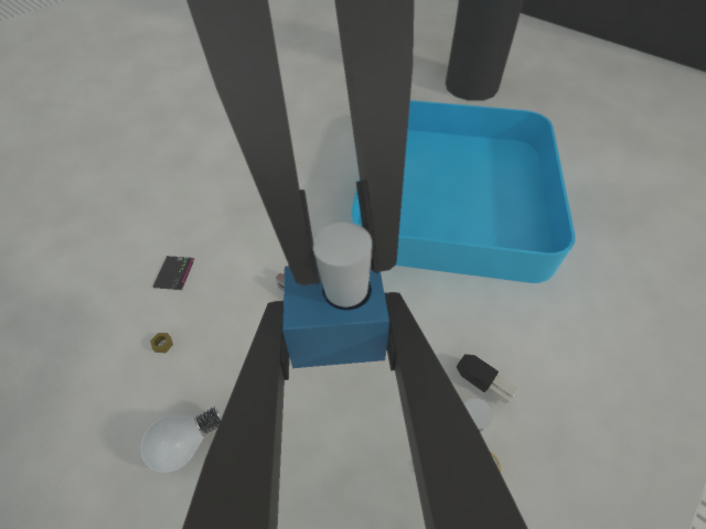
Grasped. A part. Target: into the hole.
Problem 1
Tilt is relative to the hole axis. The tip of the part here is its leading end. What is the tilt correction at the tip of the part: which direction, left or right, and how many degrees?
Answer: Left, 2°

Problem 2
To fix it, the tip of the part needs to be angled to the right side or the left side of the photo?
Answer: It needs to be angled to the left side.

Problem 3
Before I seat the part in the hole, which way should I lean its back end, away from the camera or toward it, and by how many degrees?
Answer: Away from the camera, by 3 degrees.
